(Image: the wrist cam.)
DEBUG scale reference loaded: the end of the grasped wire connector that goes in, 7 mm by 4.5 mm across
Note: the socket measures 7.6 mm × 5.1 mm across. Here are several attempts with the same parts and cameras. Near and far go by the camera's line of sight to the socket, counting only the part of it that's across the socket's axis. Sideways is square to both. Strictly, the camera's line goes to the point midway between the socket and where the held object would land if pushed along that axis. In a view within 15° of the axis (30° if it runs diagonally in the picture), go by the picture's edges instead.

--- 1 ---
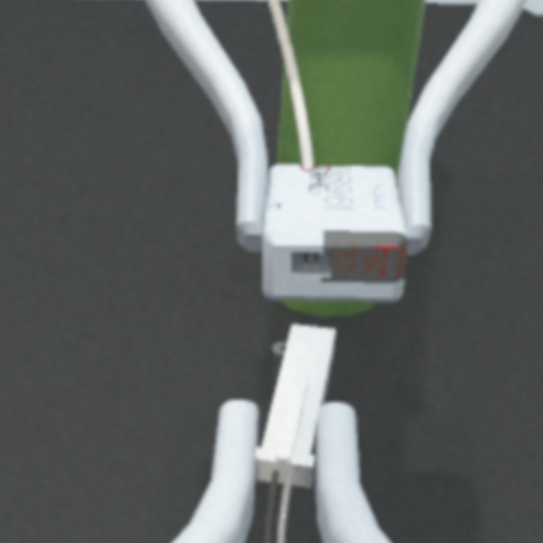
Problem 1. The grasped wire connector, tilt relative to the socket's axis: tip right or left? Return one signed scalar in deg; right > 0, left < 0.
9

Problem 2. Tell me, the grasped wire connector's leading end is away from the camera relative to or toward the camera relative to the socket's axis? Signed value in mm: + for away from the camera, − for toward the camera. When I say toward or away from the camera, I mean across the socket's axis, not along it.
-2.2

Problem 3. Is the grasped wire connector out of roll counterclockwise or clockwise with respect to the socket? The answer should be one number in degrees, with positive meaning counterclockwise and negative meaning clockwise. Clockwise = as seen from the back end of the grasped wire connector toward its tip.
0

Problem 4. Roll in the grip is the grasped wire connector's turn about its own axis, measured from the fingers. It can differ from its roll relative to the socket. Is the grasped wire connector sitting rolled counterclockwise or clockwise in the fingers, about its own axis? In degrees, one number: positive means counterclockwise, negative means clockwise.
1

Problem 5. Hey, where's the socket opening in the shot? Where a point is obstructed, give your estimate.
(311, 264)

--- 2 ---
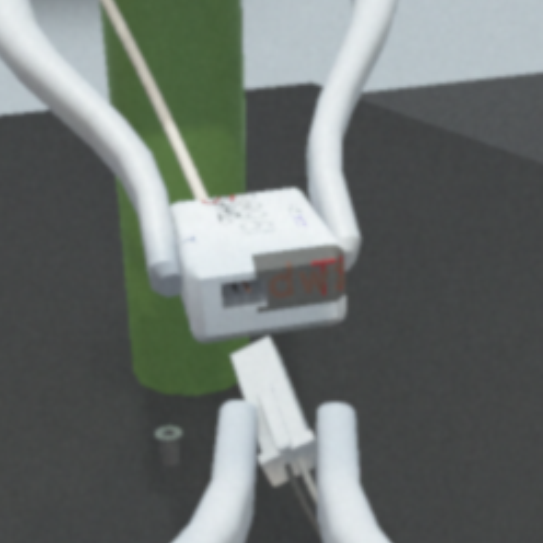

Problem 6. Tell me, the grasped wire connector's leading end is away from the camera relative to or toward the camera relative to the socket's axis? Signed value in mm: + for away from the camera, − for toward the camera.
7.4

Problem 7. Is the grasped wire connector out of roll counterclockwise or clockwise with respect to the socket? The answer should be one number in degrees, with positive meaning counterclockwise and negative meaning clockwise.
21

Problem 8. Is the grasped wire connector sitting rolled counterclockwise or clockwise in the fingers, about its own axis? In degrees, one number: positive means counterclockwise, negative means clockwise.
24

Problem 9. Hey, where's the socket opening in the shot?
(244, 294)
